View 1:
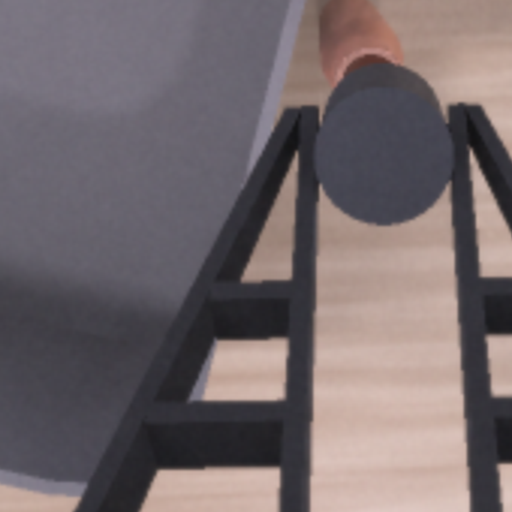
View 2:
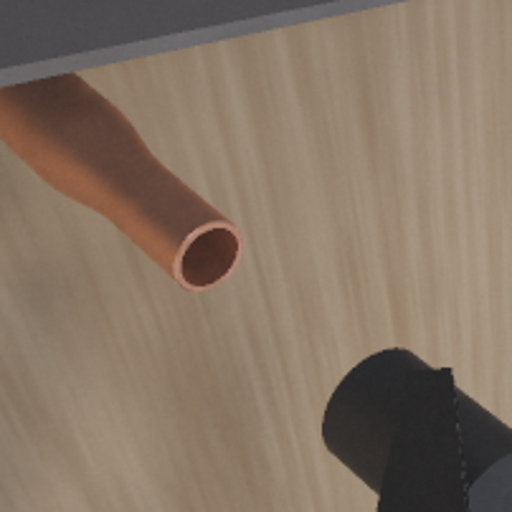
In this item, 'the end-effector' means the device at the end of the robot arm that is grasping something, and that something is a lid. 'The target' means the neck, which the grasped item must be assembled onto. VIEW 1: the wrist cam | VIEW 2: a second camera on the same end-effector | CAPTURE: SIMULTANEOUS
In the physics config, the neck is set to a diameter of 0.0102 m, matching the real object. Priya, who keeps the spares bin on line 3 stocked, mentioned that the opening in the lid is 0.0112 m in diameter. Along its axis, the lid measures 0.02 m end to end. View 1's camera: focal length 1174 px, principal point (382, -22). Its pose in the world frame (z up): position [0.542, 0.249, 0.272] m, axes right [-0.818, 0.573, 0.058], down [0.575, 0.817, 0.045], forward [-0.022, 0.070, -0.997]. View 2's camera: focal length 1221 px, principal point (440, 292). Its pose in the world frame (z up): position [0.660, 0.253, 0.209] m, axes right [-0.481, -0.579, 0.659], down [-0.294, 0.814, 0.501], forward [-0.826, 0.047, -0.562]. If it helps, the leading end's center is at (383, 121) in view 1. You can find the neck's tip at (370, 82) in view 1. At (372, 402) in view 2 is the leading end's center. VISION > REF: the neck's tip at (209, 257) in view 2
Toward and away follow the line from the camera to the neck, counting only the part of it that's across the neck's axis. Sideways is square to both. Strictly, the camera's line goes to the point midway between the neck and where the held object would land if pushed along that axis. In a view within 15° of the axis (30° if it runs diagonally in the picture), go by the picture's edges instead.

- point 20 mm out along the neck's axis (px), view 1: (378, 103)
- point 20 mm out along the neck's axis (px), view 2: (305, 341)
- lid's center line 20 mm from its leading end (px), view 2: (496, 506)
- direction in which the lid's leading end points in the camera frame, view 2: [-0.65, -0.46, 0.60]
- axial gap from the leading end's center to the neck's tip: 33 mm
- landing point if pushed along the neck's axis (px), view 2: (207, 257)
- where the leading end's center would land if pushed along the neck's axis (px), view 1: (369, 84)
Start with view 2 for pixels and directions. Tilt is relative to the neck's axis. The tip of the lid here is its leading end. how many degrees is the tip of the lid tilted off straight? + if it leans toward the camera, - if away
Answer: -3°
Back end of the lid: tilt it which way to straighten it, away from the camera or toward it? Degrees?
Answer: Away from the camera, 3°
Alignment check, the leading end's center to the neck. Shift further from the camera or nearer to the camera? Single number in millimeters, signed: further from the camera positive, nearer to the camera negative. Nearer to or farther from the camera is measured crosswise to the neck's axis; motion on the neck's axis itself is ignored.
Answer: 0
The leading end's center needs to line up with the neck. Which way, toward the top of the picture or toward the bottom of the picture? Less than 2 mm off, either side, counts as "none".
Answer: none
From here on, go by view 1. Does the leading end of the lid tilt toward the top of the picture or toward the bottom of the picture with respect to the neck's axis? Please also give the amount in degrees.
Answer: 0°
